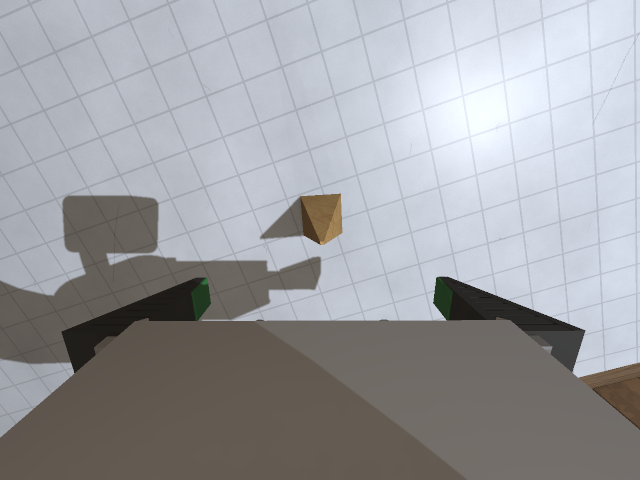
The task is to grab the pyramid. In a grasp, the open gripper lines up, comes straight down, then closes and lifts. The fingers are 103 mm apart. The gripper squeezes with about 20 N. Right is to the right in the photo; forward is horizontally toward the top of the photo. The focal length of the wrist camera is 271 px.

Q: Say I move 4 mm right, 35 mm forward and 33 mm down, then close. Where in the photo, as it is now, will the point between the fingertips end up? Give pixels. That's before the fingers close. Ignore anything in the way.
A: (329, 203)

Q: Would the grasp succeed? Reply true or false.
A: false

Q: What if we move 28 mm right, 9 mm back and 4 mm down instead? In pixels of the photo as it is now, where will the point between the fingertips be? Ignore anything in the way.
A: (379, 302)

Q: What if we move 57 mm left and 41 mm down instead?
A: (227, 259)
